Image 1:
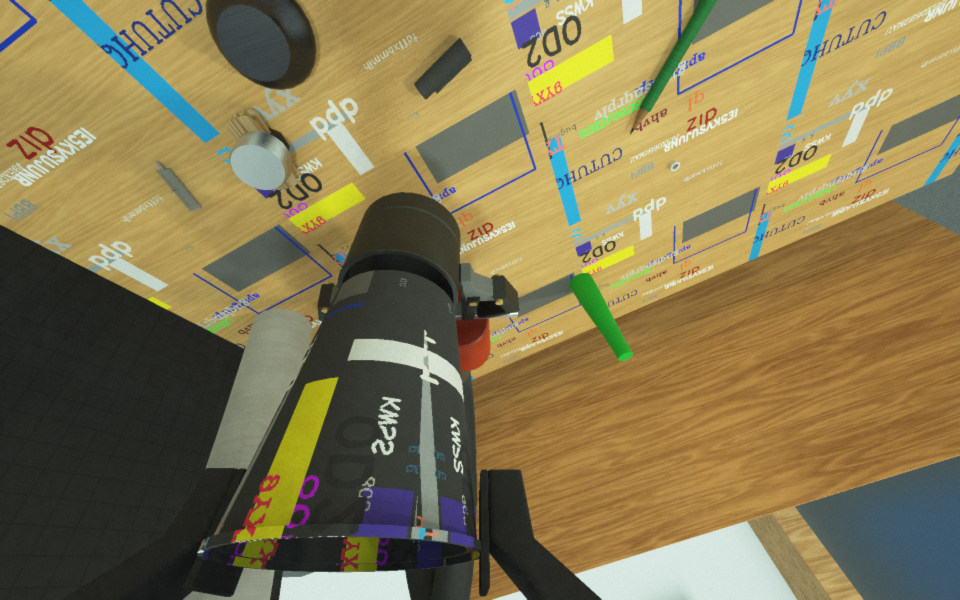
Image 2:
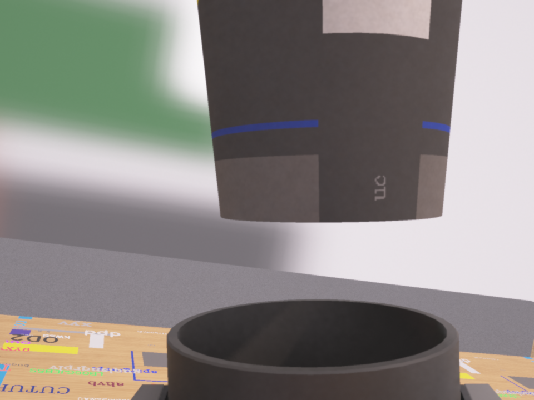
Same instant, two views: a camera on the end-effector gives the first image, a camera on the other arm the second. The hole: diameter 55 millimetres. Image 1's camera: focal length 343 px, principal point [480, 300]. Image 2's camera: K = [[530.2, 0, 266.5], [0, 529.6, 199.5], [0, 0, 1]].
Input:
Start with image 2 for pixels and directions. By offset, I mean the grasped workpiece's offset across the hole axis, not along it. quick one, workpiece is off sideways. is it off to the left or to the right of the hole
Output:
to the right

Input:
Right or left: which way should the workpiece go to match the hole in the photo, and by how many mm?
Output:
Left, 5.0 mm

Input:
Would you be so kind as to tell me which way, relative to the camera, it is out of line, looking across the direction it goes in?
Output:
Away from the camera
